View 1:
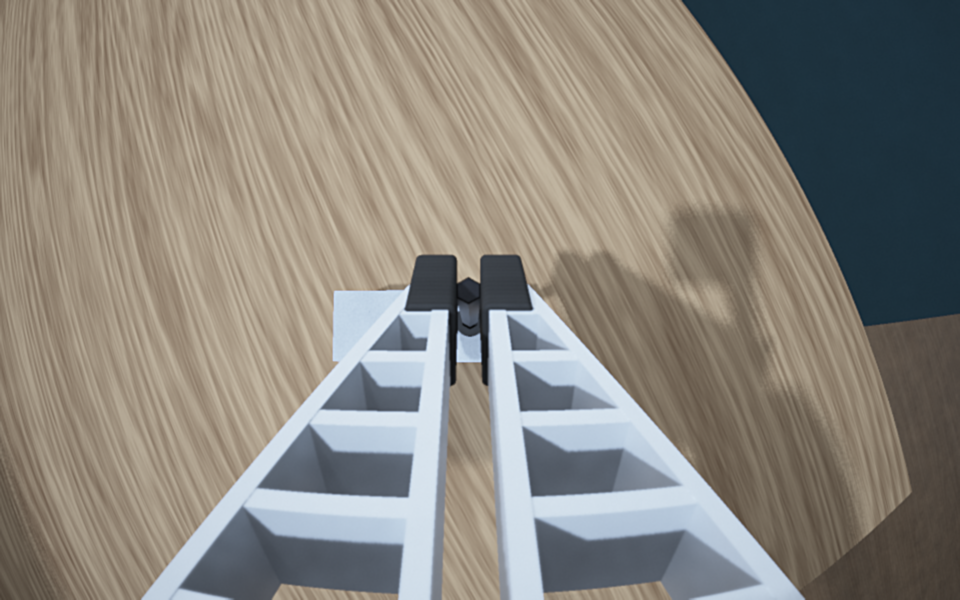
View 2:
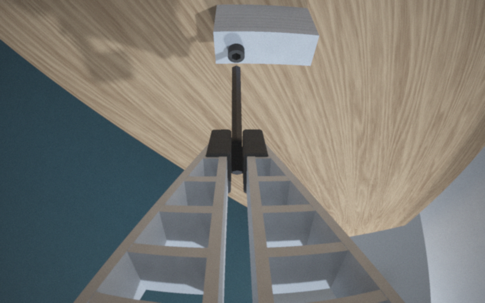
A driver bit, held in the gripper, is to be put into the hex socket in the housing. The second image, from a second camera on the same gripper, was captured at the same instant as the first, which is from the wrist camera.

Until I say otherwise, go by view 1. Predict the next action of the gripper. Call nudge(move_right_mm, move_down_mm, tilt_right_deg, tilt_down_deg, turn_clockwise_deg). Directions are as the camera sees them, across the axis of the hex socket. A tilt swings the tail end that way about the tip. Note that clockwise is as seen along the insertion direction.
nudge(0.0, 0.0, 0, 0, 0)
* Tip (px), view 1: (470, 318)
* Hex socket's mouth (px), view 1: (470, 320)
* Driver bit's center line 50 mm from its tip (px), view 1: (469, 300)
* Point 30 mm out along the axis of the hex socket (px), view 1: (470, 312)
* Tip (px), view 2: (236, 68)
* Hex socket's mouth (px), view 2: (236, 56)
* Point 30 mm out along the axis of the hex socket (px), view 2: (236, 90)
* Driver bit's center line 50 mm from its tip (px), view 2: (236, 138)
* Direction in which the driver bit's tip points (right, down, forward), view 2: [-0.02, -0.88, 0.47]
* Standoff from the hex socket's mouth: 11.5 mm
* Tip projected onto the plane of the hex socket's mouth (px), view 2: (236, 56)
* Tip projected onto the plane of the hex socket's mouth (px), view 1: (470, 320)
